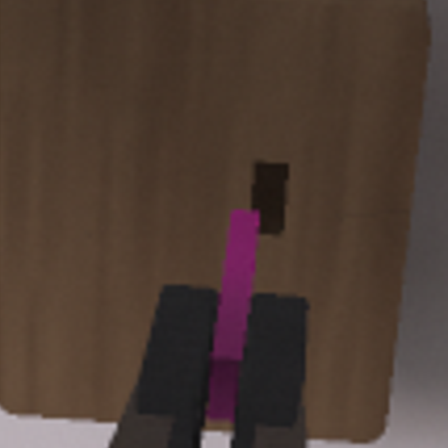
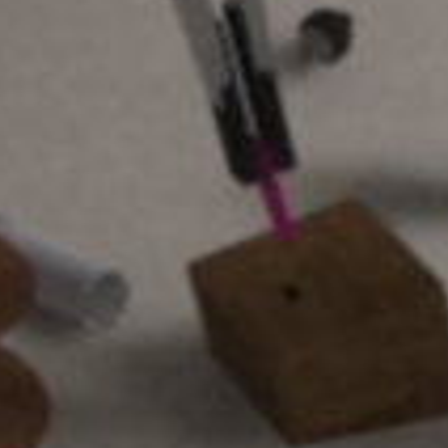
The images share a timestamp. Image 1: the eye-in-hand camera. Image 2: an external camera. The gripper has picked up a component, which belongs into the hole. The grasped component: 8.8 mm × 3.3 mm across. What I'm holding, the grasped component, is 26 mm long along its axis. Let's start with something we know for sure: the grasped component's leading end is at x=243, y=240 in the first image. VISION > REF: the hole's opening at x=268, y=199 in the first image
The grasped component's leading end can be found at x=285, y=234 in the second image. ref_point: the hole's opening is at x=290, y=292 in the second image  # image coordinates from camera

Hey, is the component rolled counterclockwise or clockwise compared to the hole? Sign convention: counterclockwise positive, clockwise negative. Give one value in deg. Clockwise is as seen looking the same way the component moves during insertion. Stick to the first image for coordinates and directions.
-1
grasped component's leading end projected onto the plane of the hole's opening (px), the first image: x=252, y=185
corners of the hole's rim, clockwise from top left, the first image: x=253, y=161, x=289, y=164, x=283, y=236, x=248, y=233
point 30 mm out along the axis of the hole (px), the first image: x=255, y=300
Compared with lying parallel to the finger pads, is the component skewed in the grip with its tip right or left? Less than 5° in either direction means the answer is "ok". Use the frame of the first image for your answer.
ok
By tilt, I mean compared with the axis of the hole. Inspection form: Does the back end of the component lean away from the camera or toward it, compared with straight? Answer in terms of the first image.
The back end leans 13° away from the camera.
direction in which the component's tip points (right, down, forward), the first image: [0.03, -0.58, 0.81]
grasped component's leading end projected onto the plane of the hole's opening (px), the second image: x=300, y=292
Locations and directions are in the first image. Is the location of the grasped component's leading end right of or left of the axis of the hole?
left
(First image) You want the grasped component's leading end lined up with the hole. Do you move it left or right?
right
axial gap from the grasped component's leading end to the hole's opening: 17.7 mm
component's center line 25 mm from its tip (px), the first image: x=226, y=382
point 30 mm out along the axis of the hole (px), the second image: x=264, y=193
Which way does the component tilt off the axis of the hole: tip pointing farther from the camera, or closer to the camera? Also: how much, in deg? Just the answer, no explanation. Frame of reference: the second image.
closer, 13°
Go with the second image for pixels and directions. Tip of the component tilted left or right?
Right
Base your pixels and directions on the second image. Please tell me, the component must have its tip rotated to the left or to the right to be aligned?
To the left.
